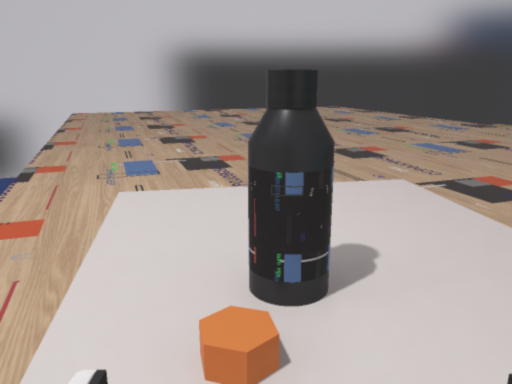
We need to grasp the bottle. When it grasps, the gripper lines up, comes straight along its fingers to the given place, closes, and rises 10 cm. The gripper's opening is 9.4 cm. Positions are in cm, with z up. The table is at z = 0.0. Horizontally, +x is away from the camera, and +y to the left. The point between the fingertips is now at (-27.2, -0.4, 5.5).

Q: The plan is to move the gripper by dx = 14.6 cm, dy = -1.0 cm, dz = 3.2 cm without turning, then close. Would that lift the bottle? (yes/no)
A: yes

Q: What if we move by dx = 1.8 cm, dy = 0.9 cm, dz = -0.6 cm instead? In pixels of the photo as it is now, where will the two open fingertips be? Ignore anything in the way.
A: (98, 352) and (432, 355)

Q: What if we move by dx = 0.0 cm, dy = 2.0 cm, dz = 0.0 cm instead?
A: (24, 378) and (421, 382)

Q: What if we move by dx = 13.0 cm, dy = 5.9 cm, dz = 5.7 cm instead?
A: (66, 103) and (255, 103)
